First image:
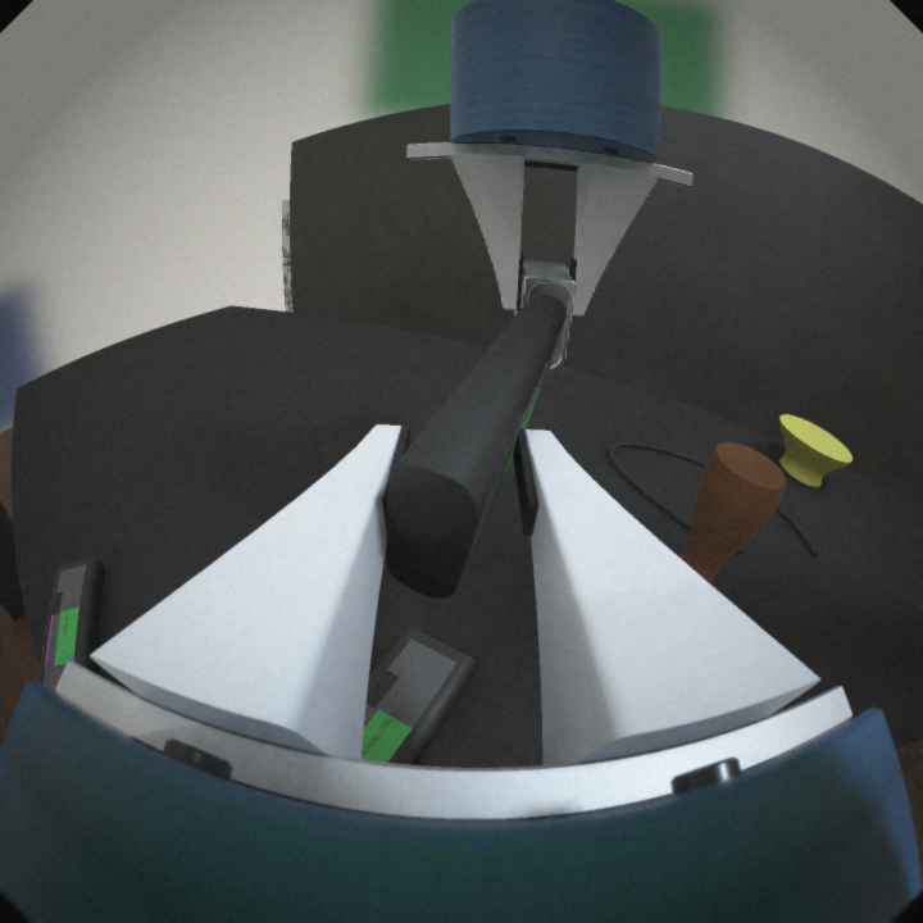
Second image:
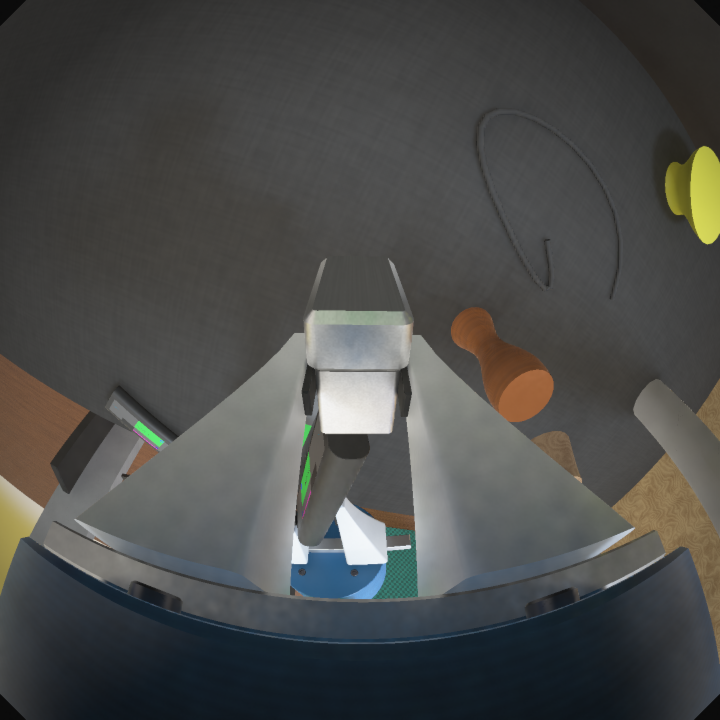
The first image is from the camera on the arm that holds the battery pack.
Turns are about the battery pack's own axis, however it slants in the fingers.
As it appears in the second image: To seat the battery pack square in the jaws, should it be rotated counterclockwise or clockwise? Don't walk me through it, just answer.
Clockwise
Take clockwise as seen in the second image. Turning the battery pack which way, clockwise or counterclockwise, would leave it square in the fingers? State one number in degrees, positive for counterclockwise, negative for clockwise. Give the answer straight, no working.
-8
